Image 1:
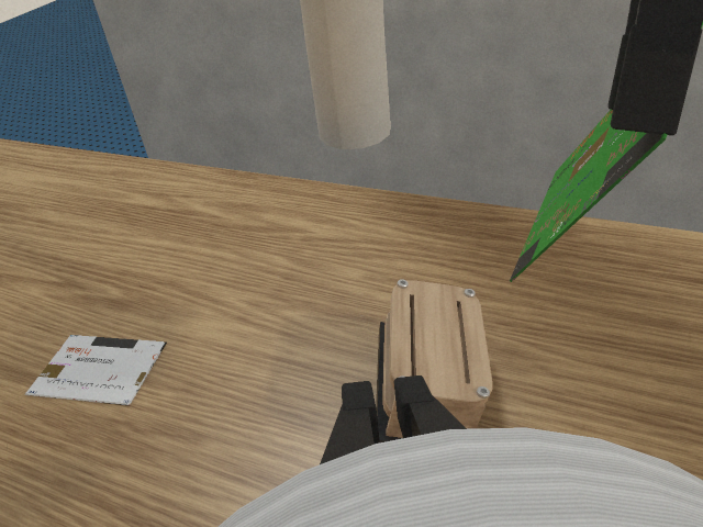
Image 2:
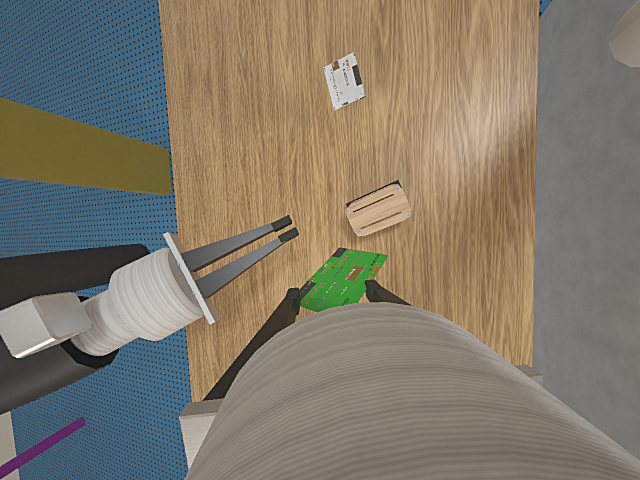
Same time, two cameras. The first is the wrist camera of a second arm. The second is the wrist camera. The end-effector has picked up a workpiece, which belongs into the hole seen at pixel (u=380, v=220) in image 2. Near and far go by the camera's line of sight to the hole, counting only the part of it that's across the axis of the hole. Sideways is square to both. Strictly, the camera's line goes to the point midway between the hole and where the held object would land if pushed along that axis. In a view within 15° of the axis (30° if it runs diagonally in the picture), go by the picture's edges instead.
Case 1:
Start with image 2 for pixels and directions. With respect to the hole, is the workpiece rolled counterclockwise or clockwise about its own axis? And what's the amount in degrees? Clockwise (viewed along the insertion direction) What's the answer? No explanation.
Clockwise, 19°
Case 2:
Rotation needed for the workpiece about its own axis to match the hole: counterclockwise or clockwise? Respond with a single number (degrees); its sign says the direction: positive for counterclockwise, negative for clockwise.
19
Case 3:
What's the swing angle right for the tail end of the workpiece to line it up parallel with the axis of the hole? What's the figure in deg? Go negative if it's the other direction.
21
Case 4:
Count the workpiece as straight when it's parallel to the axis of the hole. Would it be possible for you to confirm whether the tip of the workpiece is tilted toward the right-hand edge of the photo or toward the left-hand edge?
It is tilted toward the right-hand edge.
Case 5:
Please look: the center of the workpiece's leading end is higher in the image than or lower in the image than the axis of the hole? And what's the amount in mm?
Lower, 14 mm
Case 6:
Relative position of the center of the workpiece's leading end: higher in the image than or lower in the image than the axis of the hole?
Lower
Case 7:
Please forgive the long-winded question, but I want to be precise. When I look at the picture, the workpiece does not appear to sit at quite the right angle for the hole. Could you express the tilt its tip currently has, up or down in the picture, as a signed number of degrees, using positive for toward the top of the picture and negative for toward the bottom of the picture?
+16°
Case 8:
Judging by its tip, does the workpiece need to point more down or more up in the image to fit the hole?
down
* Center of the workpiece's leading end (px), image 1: (534, 224)
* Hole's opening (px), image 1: (462, 339)
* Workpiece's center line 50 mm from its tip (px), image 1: (608, 147)
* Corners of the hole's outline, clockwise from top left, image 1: (456, 301), (460, 301), (470, 383), (465, 382)
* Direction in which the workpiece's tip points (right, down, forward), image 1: [-0.18, 0.41, 0.90]
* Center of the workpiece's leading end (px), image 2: (362, 251)
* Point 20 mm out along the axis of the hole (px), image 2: (380, 224)
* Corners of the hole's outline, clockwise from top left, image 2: (360, 227), (400, 211), (401, 212), (361, 229)
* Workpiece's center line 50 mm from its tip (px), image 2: (337, 281)
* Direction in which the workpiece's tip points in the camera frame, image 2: [0.55, -0.50, 0.67]
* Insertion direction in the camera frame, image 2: [0.24, -0.29, 0.93]
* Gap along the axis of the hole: 84 mm
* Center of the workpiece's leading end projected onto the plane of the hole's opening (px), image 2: (366, 230)
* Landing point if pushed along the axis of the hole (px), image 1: (477, 373)
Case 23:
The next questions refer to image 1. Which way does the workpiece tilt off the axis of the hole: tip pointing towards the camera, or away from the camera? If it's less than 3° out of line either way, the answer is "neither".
Away
